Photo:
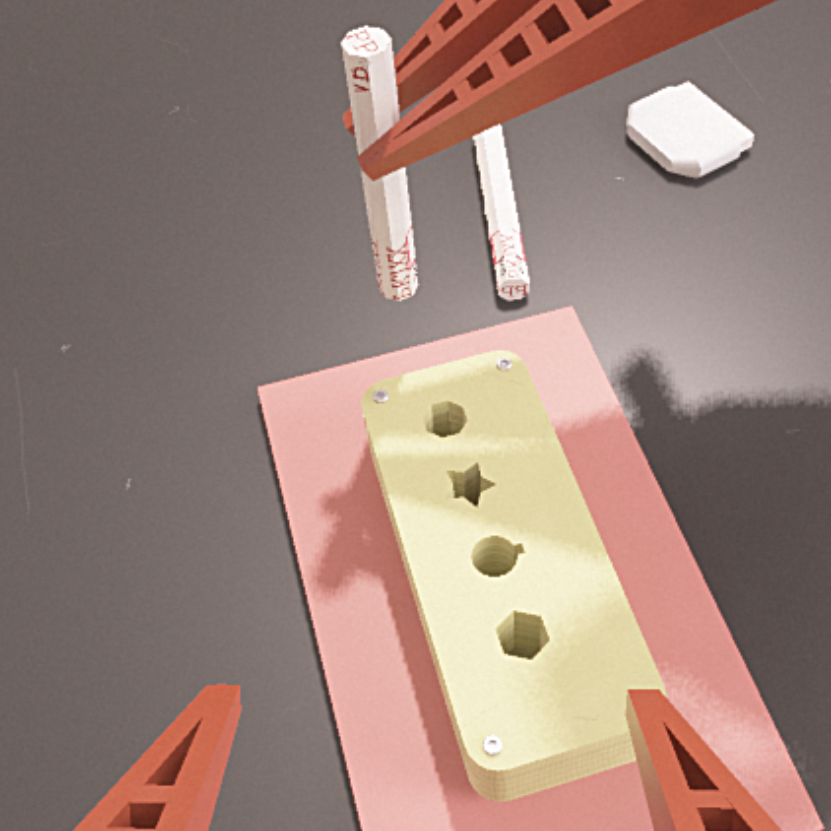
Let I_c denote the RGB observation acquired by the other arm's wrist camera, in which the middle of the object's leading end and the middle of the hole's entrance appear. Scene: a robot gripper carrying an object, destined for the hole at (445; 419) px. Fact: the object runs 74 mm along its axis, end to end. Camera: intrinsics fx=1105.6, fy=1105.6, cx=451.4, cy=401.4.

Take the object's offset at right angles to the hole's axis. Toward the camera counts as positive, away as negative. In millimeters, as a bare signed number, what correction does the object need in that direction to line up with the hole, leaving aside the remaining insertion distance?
31
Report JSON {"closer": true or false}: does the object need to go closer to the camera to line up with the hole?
{"closer": true}
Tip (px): (398, 286)
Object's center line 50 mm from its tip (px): (378, 133)
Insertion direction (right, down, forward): [0.05, 0.59, 0.80]
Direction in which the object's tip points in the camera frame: [0.05, 0.59, 0.80]
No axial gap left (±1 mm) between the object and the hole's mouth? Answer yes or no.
No
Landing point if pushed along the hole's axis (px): (404, 329)
